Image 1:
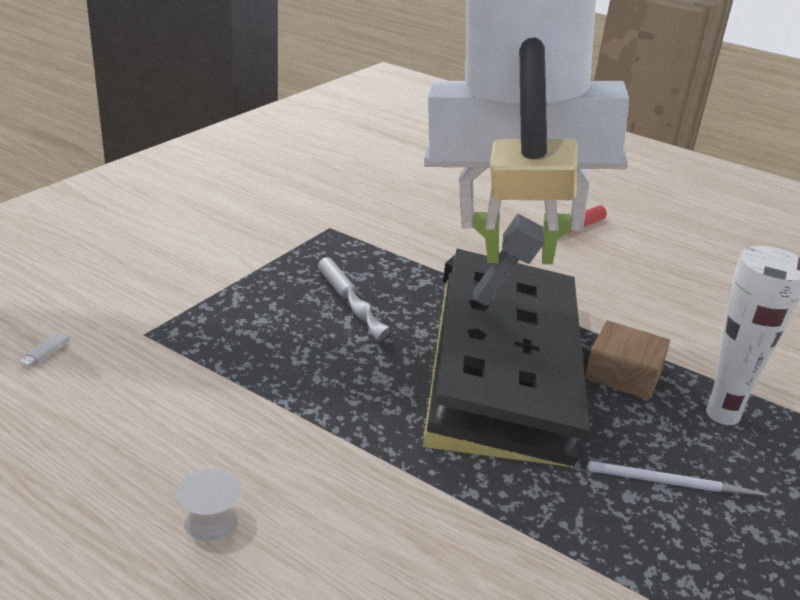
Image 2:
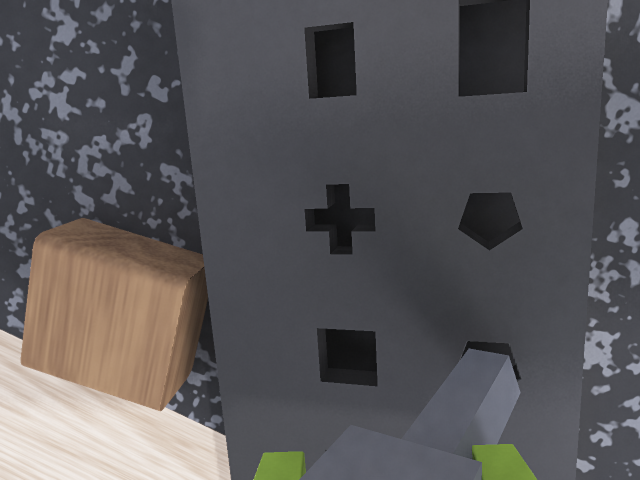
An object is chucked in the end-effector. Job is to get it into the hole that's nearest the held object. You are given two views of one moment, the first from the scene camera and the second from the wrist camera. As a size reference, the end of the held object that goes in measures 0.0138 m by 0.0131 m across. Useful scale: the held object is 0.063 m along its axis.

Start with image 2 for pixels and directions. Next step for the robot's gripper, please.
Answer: Tilt the object's tail end 15° to the right and 2° further from the camera, pivoting on its tip. Shift the object 1 mm further from the camera. Then slide it straight in.

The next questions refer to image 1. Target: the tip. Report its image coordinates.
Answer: (481, 298)

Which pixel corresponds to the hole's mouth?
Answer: (478, 305)

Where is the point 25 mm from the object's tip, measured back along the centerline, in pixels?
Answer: (500, 271)

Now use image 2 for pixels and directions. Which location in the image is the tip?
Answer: (488, 375)

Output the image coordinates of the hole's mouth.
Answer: (487, 367)

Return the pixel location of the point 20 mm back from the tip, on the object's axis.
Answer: (461, 421)

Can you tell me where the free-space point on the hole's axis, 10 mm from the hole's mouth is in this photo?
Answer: (488, 389)

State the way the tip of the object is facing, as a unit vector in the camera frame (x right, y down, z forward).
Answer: [0.53, -0.22, 0.82]

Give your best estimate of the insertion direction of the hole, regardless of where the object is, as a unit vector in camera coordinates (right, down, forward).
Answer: [0.28, -0.26, 0.93]

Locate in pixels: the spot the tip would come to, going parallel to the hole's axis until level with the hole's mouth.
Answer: (487, 363)

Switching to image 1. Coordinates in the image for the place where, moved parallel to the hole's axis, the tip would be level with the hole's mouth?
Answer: (478, 305)

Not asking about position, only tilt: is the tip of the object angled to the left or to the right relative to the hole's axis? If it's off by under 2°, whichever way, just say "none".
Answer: left

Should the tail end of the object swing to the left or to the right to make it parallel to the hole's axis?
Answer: left
